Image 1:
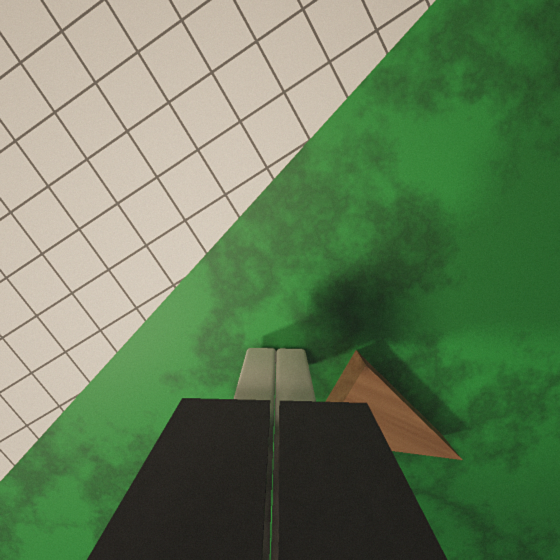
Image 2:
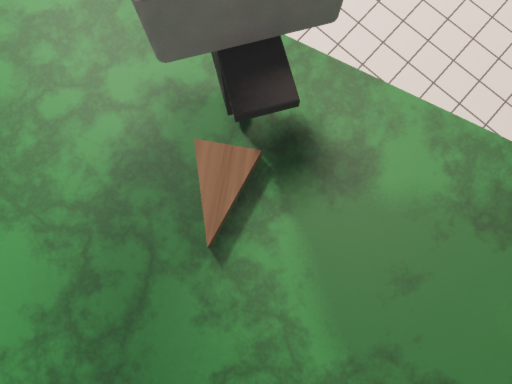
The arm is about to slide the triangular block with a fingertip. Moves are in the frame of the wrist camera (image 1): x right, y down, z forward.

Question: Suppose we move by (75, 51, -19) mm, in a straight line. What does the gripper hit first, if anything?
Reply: The triangular block
